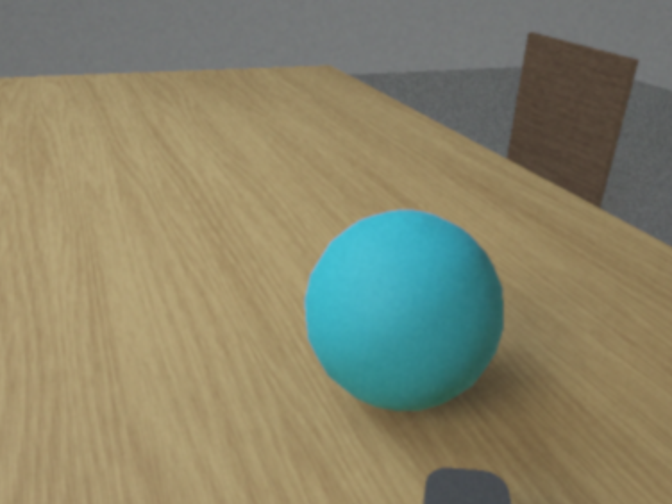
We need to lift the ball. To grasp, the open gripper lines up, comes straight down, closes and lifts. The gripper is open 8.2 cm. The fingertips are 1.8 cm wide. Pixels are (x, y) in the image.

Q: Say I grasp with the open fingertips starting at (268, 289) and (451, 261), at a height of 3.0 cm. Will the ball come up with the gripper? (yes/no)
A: no
